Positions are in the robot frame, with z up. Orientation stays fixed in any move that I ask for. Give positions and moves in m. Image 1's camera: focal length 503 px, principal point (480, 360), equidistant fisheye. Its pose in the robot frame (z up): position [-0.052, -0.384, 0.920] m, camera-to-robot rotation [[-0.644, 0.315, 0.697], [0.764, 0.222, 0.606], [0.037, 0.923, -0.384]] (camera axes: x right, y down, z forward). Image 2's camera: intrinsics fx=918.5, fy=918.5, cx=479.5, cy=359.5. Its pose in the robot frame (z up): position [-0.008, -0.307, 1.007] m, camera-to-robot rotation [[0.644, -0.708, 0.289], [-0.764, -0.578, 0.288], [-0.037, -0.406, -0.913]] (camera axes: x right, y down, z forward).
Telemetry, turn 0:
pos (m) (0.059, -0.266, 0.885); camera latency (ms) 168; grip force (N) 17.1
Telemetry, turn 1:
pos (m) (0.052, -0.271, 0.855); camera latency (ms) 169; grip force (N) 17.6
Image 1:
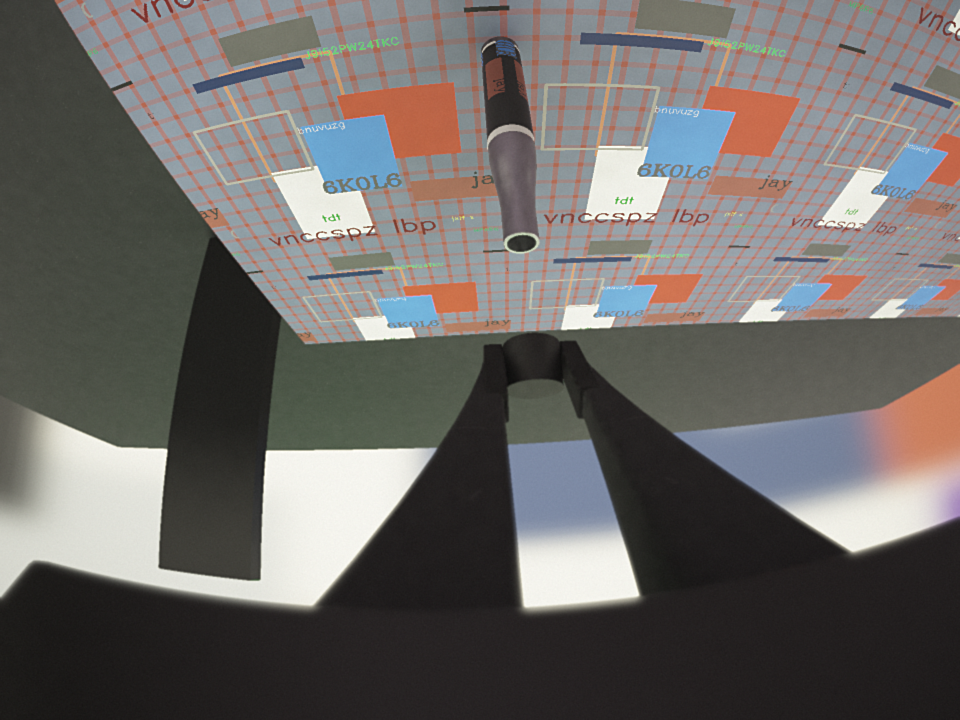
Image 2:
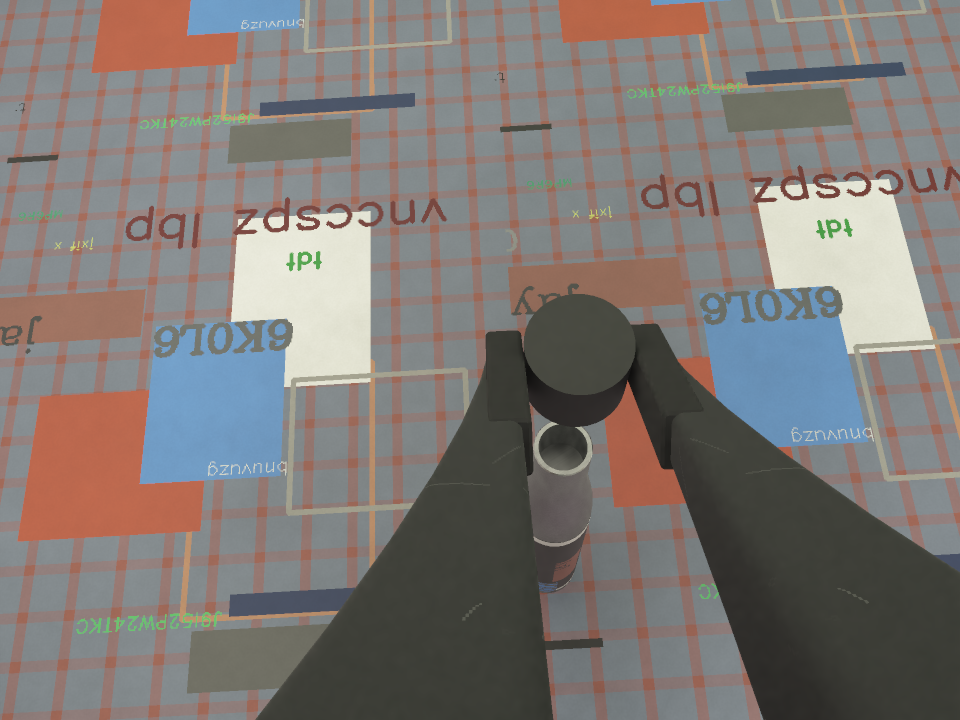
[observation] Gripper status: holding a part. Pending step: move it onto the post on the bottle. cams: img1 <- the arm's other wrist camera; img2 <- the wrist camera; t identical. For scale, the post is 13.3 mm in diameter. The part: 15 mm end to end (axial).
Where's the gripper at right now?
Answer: (0.052, -0.271, 0.855)

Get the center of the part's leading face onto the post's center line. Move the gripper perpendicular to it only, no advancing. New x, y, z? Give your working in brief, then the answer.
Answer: Now at (0.052, -0.271, 0.855)
Move by (0.001, 0.001, 0.000)
x: 0.052 + 0.001 = 0.053
y: -0.271 + 0.001 = -0.270
z: 0.855 + 0.000 = 0.855
Answer: (0.053, -0.270, 0.855)
